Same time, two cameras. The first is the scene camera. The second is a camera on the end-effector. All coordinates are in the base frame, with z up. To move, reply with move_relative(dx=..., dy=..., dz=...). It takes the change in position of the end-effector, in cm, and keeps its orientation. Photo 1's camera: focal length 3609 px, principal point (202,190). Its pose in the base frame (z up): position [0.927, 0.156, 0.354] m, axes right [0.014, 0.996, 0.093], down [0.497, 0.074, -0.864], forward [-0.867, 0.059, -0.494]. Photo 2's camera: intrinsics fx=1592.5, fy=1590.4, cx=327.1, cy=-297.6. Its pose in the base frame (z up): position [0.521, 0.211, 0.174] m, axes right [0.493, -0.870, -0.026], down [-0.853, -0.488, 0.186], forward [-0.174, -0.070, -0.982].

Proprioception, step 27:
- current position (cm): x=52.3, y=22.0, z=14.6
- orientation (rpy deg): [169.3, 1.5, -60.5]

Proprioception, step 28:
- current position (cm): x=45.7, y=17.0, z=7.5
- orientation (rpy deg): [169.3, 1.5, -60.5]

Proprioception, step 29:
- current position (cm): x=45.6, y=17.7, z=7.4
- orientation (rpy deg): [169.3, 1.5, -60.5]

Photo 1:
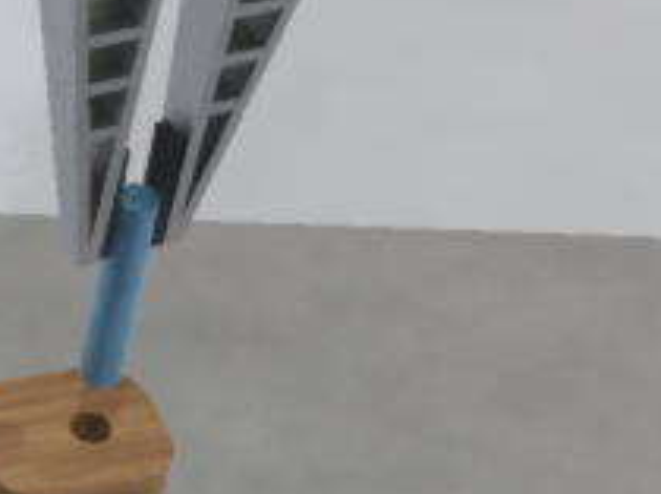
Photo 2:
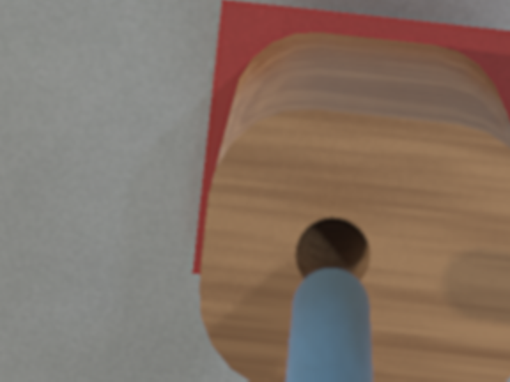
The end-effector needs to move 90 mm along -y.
move_relative(dx=0.0, dy=-9.0, dz=0.0)

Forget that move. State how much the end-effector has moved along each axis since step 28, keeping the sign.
x=-0.1, y=0.7, z=-0.1

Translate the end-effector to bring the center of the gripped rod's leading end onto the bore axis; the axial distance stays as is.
move_relative(dx=0.1, dy=0.0, dz=0.0)
